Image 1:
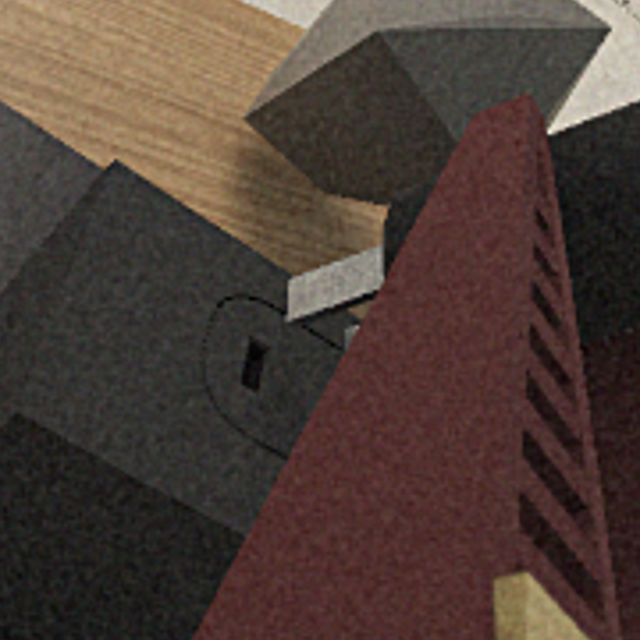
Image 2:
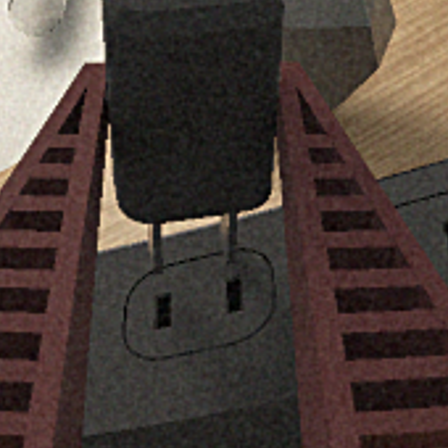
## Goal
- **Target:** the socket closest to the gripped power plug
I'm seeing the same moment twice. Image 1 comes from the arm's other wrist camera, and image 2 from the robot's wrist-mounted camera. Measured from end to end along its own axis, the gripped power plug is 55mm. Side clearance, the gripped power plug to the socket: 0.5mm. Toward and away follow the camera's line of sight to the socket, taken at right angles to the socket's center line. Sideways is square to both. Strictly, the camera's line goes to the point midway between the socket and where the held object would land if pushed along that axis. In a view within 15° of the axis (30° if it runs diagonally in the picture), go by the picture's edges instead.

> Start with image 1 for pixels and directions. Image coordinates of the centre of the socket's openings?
x=298, y=390
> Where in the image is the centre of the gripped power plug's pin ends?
x=317, y=329
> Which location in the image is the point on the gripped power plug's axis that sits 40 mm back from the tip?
x=614, y=225
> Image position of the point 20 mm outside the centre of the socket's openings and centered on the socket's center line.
x=404, y=305
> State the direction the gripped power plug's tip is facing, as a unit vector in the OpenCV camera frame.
[-0.88, 0.32, 0.35]
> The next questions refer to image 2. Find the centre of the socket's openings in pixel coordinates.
x=197, y=302
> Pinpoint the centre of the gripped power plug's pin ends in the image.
x=191, y=257
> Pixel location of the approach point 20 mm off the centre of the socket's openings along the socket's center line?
x=155, y=223
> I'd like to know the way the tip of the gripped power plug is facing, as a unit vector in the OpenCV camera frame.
[0.00, 0.85, 0.53]
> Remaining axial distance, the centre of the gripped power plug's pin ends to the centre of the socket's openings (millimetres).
3 mm
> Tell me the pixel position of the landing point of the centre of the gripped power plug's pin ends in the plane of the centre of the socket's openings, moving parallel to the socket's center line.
x=196, y=266
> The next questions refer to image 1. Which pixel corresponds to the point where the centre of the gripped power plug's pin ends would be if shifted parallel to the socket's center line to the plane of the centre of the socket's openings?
x=305, y=340
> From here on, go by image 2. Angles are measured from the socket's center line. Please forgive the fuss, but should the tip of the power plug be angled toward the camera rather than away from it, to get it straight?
Yes
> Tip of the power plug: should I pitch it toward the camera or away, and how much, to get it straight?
Toward, 8°
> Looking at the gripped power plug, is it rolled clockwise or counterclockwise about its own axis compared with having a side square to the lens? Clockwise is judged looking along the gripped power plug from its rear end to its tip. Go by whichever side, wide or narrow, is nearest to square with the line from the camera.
Counterclockwise
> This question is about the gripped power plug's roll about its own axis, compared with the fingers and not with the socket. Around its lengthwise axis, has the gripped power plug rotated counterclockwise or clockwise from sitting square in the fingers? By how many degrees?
Counterclockwise, 11 degrees
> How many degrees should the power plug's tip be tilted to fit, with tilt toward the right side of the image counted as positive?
18°
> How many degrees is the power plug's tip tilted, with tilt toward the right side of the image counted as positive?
-18°
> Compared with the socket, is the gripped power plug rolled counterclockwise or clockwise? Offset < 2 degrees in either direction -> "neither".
Counterclockwise
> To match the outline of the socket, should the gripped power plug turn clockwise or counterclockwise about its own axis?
Clockwise
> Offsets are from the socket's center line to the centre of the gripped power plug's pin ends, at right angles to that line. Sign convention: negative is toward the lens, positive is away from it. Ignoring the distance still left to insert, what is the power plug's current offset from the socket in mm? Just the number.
8
